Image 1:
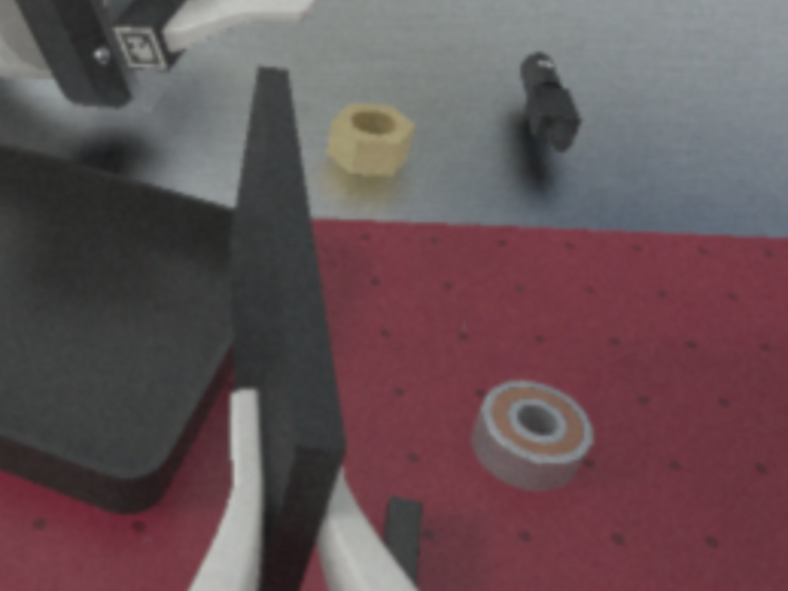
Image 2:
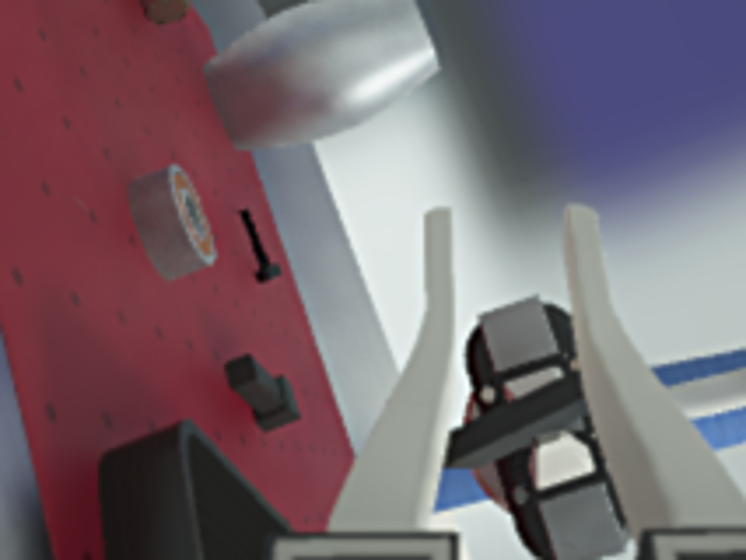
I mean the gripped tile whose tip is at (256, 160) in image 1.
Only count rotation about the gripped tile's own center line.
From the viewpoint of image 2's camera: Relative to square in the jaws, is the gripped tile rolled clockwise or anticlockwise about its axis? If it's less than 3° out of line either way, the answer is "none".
Anticlockwise
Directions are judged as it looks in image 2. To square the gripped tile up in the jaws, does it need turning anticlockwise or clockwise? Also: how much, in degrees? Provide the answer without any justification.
Clockwise, 7°
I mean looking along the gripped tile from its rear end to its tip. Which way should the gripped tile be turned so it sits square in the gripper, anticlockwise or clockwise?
Anticlockwise
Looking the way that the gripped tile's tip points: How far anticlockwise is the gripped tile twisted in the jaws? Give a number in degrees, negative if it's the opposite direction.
-7
